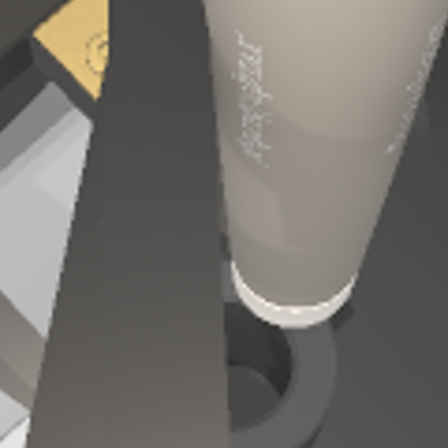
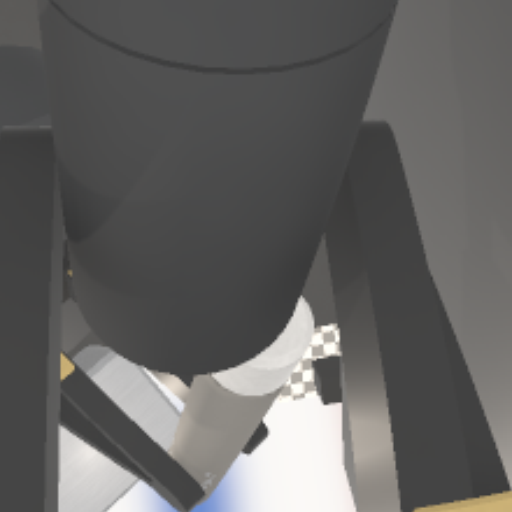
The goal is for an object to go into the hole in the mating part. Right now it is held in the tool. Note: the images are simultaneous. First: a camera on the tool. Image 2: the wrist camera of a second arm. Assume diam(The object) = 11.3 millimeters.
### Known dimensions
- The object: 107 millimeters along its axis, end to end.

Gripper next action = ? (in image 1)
Tilt the object's tail end 3° toward the top of the picture, pivoting on its leading end. Shift the object 6 mm to the left and 7 mm toward the bottom of the picture. Then slide it straight in.
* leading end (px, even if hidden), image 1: (293, 269)
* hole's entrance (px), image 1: (227, 362)
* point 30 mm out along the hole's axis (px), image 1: (221, 291)
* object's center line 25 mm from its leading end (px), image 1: (302, 200)
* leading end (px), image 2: (266, 318)
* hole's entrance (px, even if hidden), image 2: (187, 271)
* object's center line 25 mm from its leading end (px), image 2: (231, 394)
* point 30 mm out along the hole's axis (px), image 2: (173, 384)
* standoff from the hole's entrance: 10 mm
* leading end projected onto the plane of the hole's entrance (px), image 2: (281, 271)
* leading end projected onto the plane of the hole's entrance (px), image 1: (290, 295)
